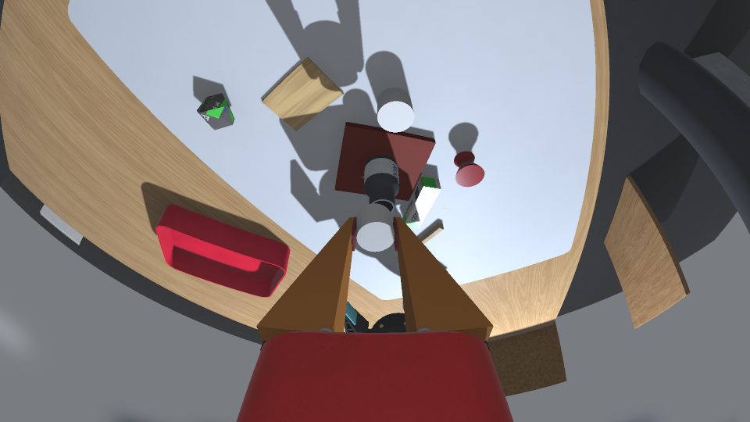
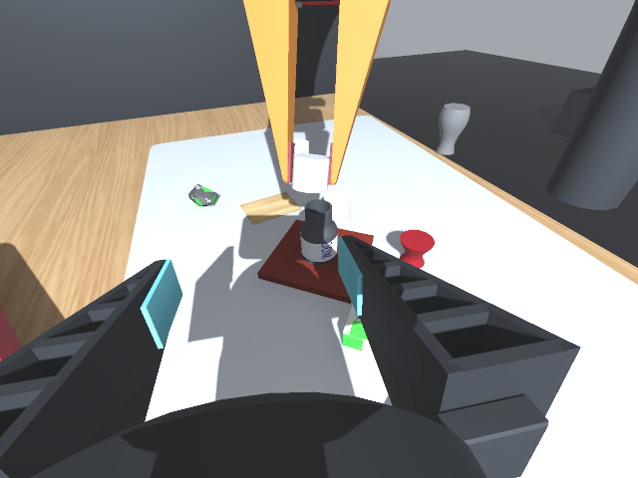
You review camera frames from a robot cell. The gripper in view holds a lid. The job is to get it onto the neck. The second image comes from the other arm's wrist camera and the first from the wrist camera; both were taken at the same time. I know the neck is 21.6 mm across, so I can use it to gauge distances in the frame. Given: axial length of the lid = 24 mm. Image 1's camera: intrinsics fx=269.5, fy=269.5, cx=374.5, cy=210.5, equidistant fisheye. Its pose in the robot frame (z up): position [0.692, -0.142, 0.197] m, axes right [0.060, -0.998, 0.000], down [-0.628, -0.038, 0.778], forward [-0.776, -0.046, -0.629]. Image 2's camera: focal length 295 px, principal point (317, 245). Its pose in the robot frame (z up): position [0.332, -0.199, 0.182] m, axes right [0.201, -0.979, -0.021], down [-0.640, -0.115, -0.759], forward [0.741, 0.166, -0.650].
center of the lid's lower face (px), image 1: (373, 218)
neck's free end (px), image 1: (382, 207)
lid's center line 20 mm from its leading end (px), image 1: (375, 234)
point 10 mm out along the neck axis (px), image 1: (382, 217)
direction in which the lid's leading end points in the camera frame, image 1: [-0.07, -0.55, 0.83]
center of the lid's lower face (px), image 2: (309, 188)
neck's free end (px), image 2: (318, 206)
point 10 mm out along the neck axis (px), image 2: (318, 195)
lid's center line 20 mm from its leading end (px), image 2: (311, 162)
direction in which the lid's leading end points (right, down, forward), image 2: [-0.09, 0.91, 0.40]
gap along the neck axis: 13.3 mm
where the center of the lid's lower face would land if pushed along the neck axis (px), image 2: (310, 203)
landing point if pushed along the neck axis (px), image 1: (373, 205)
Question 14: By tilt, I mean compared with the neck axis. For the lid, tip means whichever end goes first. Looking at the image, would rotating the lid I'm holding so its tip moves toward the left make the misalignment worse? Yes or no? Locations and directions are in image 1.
Yes
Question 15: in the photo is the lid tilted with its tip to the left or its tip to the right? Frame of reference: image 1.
left
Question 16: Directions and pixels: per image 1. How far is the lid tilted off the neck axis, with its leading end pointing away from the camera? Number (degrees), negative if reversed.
17
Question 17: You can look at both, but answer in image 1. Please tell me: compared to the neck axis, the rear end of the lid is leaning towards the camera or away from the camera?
towards
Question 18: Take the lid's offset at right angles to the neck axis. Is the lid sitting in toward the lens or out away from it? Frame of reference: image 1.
in
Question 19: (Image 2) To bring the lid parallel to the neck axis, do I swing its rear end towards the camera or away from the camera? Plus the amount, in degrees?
towards, 17°
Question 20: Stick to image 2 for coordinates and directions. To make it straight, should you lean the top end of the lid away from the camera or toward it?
toward
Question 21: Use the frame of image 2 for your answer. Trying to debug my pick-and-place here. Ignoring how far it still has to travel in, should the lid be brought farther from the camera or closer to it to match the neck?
Closer
